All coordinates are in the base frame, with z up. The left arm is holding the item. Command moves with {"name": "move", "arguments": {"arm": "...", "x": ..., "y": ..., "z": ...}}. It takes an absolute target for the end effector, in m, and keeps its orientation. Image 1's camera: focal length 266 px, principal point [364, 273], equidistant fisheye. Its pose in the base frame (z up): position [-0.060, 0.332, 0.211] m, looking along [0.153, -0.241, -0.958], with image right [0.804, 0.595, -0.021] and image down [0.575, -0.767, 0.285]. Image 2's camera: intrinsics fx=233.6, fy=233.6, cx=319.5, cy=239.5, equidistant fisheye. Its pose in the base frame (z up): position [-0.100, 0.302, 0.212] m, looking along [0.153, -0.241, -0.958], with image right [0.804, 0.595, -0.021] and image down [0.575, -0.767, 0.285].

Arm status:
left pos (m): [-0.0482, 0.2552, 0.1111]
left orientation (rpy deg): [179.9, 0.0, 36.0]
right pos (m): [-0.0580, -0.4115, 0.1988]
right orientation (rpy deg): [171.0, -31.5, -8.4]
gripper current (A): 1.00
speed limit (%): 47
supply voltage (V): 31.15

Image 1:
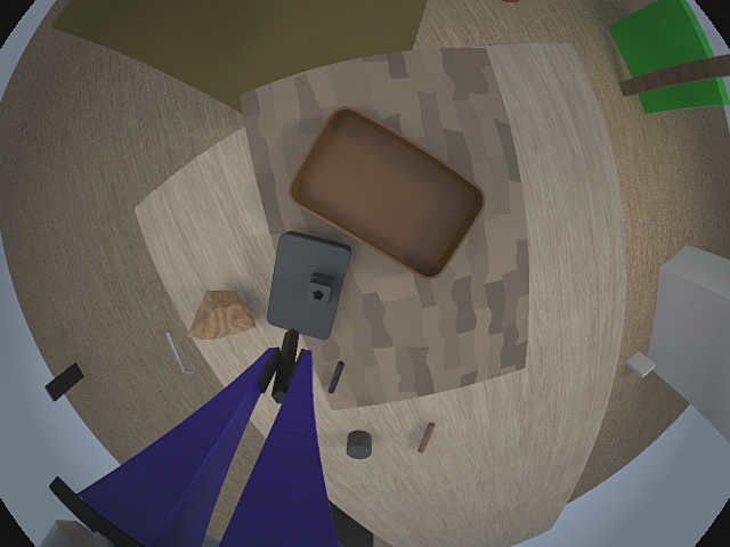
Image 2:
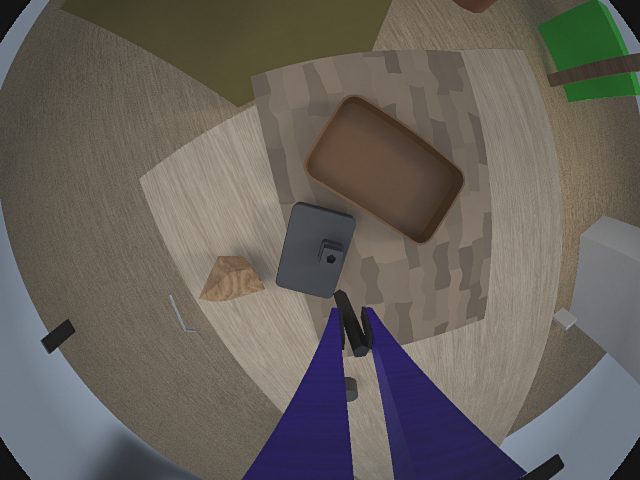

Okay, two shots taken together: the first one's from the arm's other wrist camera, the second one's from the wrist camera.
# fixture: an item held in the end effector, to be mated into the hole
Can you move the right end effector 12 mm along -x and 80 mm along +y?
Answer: {"name": "move", "arguments": {"arm": "right", "x": -0.0700, "y": -0.3315, "z": 0.1988}}
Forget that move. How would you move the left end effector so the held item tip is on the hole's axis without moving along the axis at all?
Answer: {"name": "move", "arguments": {"arm": "left", "x": -0.0440, "y": 0.2450, "z": 0.1111}}
